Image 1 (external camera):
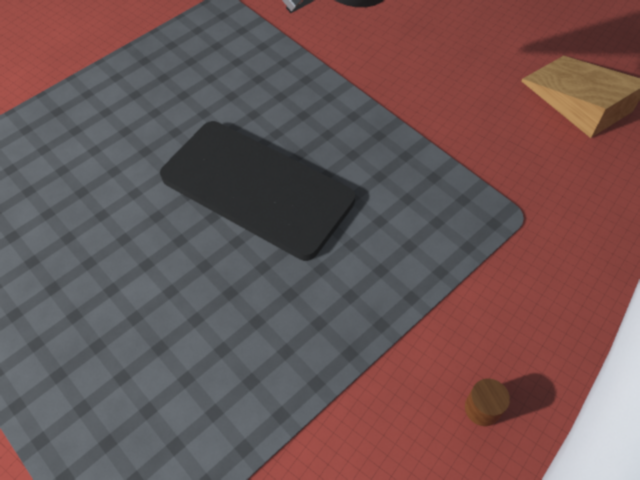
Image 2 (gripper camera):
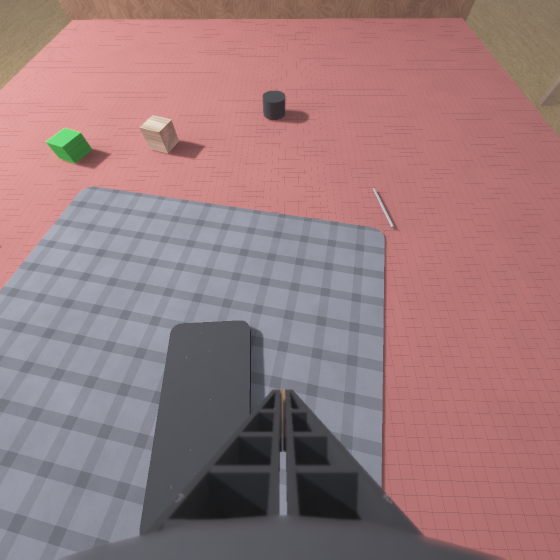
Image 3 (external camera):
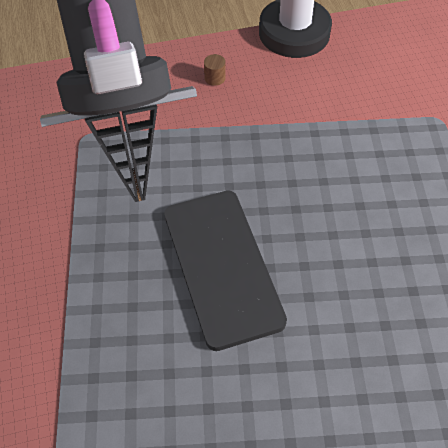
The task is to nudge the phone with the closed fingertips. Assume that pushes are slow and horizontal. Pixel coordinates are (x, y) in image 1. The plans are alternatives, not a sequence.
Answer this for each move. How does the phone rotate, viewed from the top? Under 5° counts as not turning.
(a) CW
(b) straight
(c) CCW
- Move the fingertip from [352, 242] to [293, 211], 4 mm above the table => b
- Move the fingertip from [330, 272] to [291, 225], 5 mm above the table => b
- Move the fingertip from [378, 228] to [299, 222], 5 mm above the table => a
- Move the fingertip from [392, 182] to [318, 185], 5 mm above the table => a
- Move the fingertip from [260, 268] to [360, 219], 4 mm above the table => c
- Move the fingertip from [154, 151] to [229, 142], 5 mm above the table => a
